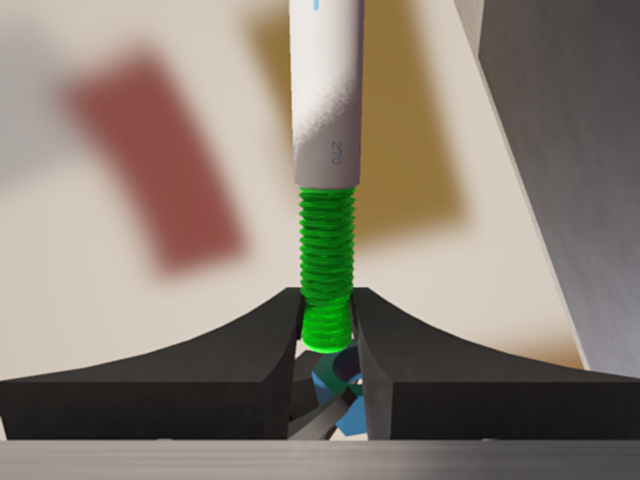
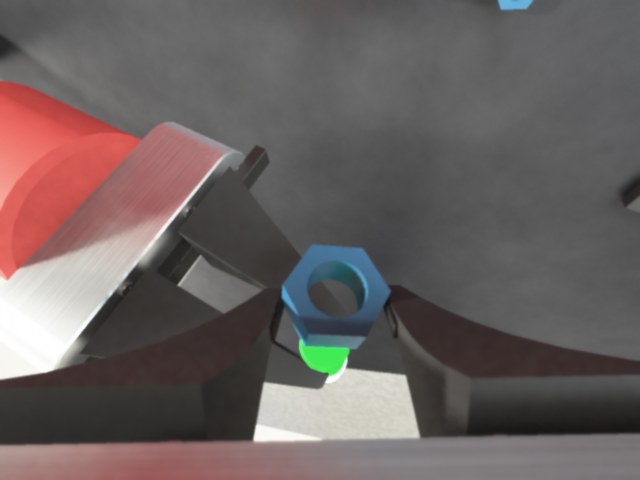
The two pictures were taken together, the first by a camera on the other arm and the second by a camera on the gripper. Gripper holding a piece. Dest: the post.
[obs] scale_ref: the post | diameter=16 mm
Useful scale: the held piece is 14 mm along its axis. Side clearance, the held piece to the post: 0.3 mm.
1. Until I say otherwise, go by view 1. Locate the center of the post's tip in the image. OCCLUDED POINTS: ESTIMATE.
[327, 338]
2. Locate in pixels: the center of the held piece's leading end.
[359, 363]
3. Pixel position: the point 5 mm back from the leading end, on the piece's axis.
[361, 376]
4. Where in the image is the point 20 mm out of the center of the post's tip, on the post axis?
[327, 392]
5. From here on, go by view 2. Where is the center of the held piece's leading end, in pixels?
[330, 304]
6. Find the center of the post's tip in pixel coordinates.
[324, 342]
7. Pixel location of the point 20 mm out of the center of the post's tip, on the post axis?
[323, 332]
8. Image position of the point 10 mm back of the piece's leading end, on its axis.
[335, 292]
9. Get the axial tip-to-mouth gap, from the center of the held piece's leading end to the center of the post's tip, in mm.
6 mm
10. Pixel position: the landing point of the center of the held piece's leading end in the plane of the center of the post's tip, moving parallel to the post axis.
[330, 309]
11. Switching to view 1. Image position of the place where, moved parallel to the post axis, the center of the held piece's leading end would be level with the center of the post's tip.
[359, 345]
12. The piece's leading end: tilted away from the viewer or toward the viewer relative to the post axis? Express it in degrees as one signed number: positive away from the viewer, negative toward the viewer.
-4.5
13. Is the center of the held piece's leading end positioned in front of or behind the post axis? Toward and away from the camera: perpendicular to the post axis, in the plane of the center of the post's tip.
in front
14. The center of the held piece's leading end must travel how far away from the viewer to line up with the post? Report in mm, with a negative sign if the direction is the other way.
3
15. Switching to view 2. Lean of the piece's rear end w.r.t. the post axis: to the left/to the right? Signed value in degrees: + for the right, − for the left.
8.1
